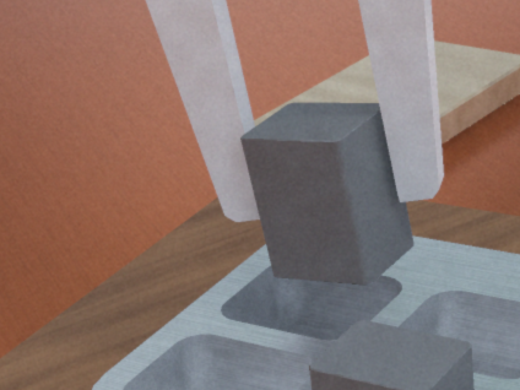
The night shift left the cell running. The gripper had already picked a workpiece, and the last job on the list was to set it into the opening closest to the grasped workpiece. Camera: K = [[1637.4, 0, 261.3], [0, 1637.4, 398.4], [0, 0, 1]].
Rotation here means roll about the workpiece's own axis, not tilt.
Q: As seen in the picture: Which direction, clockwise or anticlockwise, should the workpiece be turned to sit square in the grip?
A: Anticlockwise
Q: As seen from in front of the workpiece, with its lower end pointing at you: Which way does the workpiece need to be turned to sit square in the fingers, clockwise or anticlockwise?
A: Clockwise
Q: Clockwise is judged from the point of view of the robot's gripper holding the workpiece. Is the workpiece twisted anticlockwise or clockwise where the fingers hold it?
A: Clockwise
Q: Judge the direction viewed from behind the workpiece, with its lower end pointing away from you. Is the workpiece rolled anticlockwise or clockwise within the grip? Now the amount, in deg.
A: 22° clockwise
